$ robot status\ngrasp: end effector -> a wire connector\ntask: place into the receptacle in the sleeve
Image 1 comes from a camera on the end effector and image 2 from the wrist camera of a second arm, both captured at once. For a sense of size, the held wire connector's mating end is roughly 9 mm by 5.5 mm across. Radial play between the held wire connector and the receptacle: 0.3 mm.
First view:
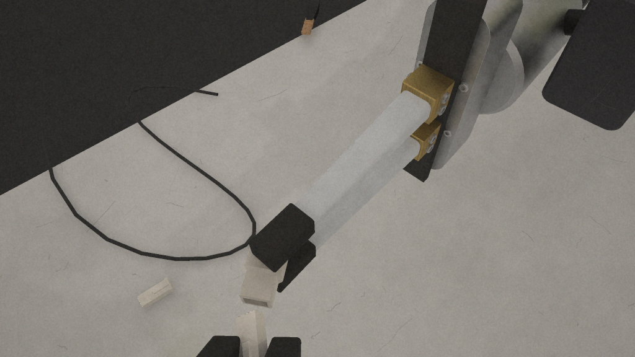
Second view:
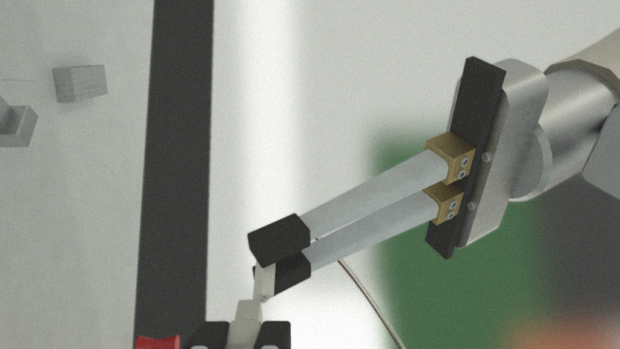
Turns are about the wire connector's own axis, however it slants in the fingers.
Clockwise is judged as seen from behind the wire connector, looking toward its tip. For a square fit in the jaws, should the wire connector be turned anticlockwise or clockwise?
clockwise
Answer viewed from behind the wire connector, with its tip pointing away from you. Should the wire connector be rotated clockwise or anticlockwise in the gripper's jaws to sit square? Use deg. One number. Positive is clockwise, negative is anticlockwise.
31
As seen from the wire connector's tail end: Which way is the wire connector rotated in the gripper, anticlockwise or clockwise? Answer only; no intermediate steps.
anticlockwise
